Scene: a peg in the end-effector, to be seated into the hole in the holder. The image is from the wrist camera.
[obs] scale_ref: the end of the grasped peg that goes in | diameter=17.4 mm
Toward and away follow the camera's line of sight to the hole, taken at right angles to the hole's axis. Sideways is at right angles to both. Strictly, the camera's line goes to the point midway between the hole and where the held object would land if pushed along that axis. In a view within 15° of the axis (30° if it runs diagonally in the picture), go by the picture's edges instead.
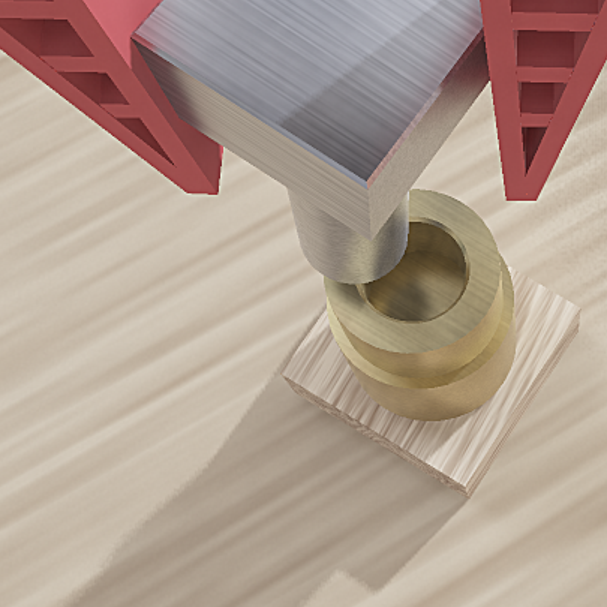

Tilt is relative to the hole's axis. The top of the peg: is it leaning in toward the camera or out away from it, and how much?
In toward the camera, 5 degrees
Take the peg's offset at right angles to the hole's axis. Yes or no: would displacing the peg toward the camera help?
Yes
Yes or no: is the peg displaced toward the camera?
No
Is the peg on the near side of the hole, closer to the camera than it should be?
No
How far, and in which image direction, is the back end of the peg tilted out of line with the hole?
6° to the right
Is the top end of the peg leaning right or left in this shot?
Right.
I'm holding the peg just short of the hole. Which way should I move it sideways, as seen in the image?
Right.
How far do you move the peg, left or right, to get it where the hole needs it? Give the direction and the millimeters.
7 mm right
